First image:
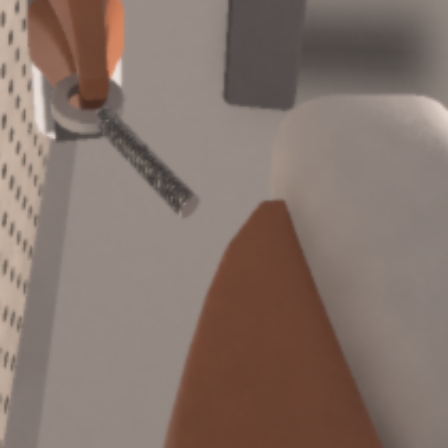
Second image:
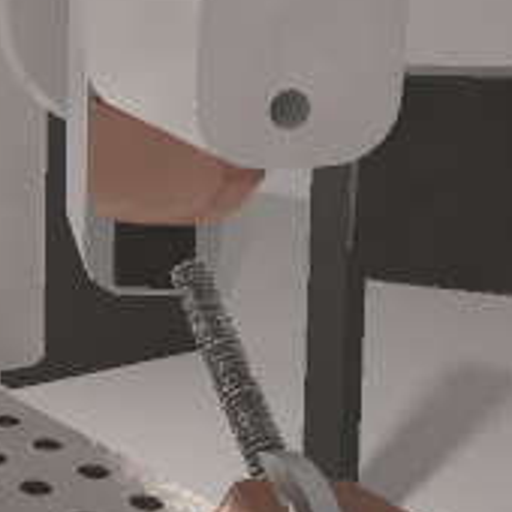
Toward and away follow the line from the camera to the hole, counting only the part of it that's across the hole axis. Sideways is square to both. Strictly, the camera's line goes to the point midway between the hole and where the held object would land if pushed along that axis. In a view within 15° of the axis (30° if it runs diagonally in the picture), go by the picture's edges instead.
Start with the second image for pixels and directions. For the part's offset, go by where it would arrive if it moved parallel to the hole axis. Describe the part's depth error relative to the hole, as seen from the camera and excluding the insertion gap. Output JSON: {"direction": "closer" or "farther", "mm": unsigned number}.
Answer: {"direction": "closer", "mm": 1.0}

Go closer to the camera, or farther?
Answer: Farther.

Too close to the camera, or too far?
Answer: Too close.

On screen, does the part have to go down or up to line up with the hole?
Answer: Up

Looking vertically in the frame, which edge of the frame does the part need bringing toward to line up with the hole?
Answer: The top edge

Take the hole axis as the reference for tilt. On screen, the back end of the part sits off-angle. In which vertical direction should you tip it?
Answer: Up

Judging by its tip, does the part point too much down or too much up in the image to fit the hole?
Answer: up

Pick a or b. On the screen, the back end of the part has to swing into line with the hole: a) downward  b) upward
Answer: b

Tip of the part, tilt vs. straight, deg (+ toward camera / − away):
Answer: 23°

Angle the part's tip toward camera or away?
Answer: away
